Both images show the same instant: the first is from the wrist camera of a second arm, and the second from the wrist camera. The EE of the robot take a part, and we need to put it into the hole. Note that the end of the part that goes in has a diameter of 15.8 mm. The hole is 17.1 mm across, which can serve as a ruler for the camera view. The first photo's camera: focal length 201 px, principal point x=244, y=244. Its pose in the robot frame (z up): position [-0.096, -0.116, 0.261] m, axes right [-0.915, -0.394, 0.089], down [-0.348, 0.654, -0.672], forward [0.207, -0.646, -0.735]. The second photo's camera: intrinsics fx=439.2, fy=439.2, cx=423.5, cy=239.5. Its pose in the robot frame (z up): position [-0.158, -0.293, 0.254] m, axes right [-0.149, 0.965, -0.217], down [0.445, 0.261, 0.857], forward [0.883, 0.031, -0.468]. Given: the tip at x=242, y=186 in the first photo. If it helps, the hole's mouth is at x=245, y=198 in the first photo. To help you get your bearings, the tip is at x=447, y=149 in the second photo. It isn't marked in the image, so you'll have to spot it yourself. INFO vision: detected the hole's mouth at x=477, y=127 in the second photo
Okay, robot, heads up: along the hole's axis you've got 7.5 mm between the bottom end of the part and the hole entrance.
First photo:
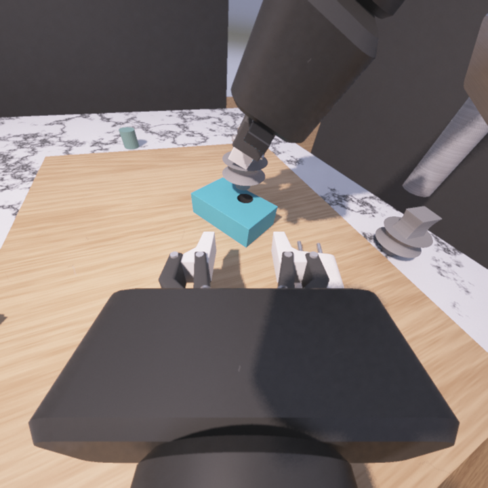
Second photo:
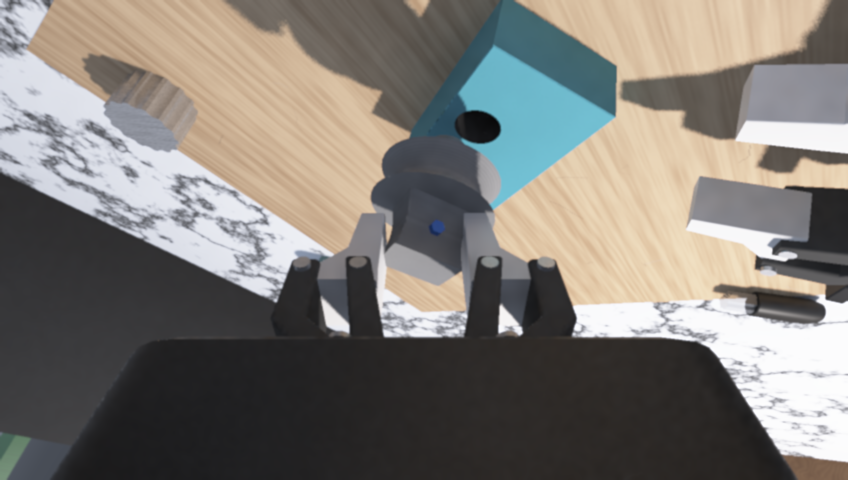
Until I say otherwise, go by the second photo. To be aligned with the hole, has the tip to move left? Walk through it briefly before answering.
Tip at x=447, y=149, hole at x=477, y=127
Gap along the axis ≈ 7.5 mm
Pushed straight in, it lands at x=451, y=134
Its miss has a component of 23.9 px left
Scale that way ≈ 2.71 px/mm
Offset = 23.9 / 2.71 = 8.8 mm
Answer: no

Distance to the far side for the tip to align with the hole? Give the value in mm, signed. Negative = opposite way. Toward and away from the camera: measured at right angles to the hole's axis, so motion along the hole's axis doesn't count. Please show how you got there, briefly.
The second photo: tip at x=447, y=149, hole at x=477, y=127
The first photo: tip at x=242, y=186, hole at x=245, y=198
Let g be the gap along the axis, d the offset away from the second photo's camera, and s the offset to the right in the second photo
s ≈ -8.8 mm
In the second photo it looks 9.6 mm out along the axis: 0.73 g + 0.69 d + 0.03 s = 9.6
In the first photo it looks -3.8 mm across the axis (right is positive): -0.96 d - 0.26 s = -3.8
Solving: g = 7.5 mm, d = 6.3 mm
Answer: -6.3
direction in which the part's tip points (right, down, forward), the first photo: [-0.09, 0.67, 0.73]
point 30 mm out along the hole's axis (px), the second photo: x=463, y=194
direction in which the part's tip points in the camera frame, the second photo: [0.22, -0.86, 0.47]
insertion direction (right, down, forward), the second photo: [0.22, -0.86, 0.47]
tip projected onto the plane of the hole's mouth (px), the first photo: x=242, y=192
